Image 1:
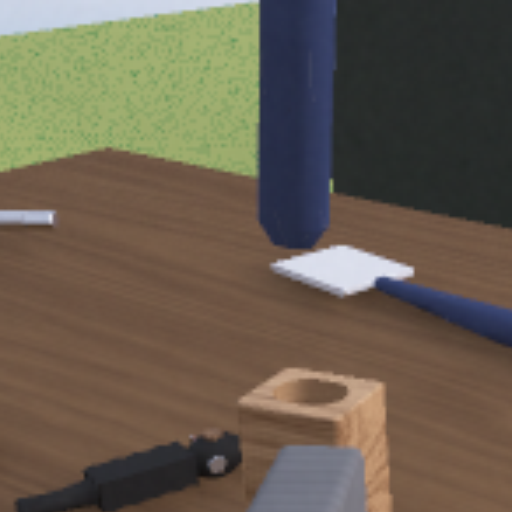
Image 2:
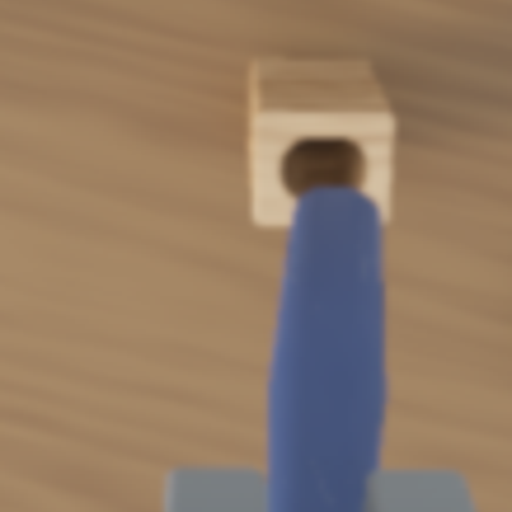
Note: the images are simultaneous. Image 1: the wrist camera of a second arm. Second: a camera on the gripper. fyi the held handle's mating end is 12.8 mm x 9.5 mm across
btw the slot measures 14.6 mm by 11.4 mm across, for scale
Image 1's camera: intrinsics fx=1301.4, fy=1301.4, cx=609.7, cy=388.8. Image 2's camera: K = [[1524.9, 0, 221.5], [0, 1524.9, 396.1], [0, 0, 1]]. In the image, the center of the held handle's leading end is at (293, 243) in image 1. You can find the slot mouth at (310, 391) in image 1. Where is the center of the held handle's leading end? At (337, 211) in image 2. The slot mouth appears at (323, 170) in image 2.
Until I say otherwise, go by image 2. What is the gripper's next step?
Swing the held handle's rear end 5 deg right and 3 deg up in the image, pivoting on its leading end. Move the held handle 1.7 mm down in the image. Then slide it straight in.
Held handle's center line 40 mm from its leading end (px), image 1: (298, 13)
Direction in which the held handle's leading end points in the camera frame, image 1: [-0.11, 0.92, 0.38]
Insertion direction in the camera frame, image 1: [-0.01, 0.92, 0.40]
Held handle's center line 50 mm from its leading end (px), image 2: (329, 356)
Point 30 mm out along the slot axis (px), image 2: (336, 223)
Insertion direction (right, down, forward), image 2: [0.00, -0.39, 0.92]
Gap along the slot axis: 29.5 mm
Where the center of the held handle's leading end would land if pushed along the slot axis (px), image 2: (324, 160)
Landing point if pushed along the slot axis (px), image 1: (306, 395)
